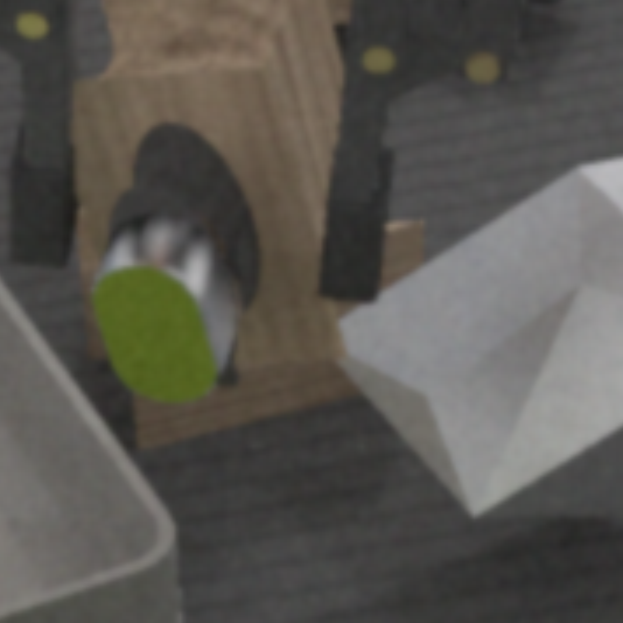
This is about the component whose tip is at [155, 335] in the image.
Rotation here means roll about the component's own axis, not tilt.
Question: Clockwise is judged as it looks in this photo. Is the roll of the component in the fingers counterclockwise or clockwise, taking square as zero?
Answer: counterclockwise
